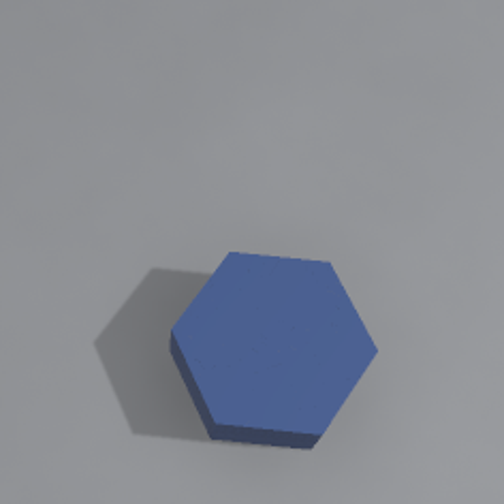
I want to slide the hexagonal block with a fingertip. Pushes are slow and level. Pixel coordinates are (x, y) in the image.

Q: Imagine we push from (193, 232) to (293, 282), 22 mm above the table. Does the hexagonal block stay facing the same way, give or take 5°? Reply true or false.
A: false
